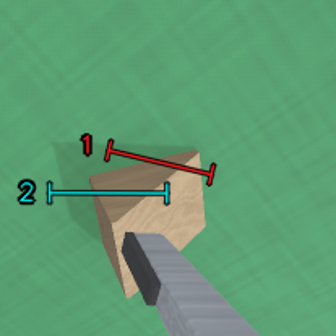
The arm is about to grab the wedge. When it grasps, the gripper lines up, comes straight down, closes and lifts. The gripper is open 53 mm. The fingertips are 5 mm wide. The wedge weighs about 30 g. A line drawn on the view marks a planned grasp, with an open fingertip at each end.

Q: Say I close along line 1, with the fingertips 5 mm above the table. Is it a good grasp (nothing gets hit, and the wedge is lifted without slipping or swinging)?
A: No.
